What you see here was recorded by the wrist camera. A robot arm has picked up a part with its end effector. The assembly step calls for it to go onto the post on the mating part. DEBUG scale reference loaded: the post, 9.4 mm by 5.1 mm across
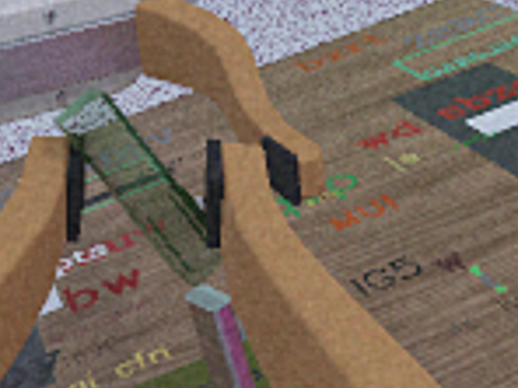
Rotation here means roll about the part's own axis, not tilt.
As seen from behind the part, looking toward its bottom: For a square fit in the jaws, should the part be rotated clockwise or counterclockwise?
Clockwise
